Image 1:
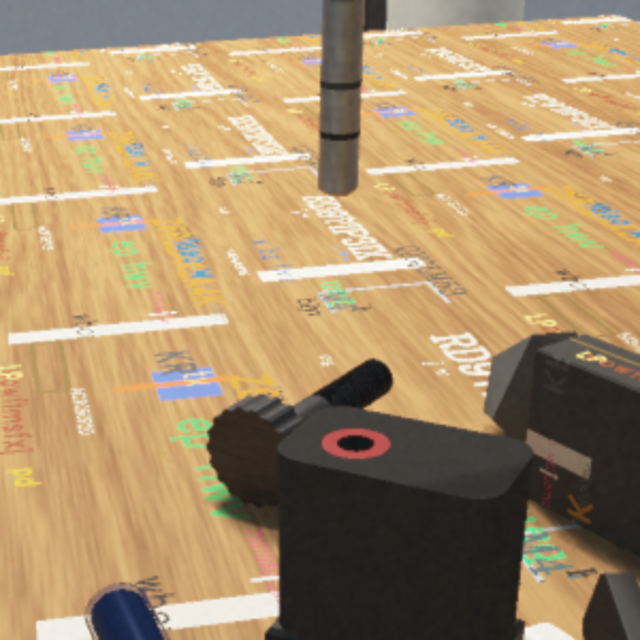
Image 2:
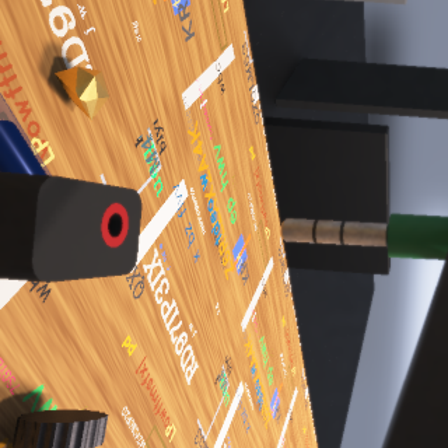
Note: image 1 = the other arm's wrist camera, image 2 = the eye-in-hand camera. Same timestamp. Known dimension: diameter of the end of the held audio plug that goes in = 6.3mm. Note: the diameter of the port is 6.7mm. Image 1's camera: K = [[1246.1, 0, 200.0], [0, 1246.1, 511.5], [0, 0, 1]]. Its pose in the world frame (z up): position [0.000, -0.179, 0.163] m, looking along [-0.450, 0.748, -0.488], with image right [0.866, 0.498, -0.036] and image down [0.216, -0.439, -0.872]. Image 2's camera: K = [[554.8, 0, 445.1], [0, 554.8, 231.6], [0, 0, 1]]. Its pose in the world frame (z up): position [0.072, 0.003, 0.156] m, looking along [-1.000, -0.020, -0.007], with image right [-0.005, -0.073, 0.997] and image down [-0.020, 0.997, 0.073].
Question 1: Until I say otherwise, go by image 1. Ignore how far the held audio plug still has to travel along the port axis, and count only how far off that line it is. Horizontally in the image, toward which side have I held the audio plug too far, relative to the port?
The left.
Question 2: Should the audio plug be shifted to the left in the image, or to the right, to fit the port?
It should be shifted to the right.
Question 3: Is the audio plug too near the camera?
Yes
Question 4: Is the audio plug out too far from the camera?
No
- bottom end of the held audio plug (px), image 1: (337, 192)
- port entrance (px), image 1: (355, 443)
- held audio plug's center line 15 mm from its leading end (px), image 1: (340, 95)
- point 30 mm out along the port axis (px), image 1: (360, 280)
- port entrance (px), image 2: (115, 225)
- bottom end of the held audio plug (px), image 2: (283, 229)
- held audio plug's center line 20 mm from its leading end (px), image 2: (354, 233)
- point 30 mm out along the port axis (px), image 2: (225, 233)
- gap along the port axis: 45 mm
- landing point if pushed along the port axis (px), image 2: (123, 217)
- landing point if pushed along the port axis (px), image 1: (333, 444)
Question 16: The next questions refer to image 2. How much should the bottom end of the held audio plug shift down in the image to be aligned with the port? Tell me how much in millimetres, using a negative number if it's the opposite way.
2
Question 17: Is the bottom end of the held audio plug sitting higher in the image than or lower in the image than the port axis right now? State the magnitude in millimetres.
2 mm higher
